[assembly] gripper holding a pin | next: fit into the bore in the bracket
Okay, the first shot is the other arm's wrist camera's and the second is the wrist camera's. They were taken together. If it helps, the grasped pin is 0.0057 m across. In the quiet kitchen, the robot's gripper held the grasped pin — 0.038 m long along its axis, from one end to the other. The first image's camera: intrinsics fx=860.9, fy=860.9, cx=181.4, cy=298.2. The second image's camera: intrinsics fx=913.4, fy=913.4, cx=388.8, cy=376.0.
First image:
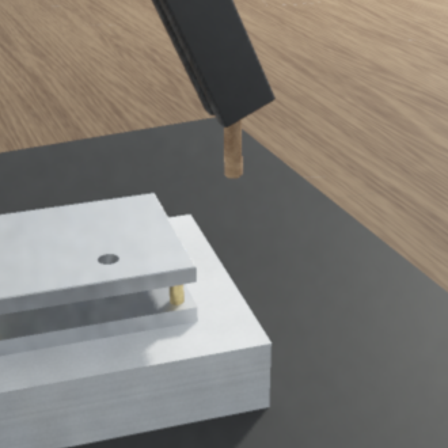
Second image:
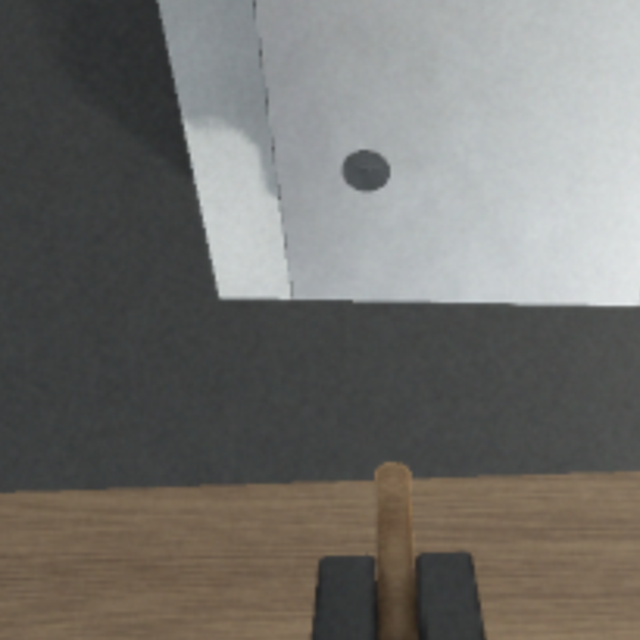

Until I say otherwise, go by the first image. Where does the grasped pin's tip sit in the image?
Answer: x=233, y=176

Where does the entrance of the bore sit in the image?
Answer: x=108, y=259

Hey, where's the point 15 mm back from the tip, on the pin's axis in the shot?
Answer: x=232, y=132

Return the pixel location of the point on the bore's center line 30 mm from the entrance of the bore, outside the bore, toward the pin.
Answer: x=101, y=173

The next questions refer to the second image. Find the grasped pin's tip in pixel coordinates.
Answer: x=392, y=468

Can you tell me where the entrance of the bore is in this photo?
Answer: x=366, y=171

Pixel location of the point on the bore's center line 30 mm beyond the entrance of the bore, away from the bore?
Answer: x=349, y=311

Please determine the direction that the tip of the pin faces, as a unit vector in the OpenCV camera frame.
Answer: [-0.02, -0.74, 0.68]

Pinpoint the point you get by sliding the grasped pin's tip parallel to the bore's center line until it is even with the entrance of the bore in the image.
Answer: x=397, y=376

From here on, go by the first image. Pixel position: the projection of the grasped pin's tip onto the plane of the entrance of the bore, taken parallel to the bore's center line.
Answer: x=233, y=233

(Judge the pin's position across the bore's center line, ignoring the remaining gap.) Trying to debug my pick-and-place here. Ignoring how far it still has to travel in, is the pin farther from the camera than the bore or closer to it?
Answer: Farther

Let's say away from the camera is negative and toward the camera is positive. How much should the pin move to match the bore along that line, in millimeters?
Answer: +14.3 mm

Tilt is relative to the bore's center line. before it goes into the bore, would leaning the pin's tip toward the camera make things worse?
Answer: yes

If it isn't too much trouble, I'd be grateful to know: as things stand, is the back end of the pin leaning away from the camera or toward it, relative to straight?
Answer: Away

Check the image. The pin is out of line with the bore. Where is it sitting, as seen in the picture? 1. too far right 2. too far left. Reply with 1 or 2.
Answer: 1

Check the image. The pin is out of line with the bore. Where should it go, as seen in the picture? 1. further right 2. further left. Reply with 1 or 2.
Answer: 2

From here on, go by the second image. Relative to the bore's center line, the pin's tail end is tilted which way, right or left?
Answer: right

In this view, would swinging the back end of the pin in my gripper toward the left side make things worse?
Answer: No

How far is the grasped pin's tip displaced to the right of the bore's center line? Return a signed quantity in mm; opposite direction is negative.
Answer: 7.8

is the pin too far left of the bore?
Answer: no
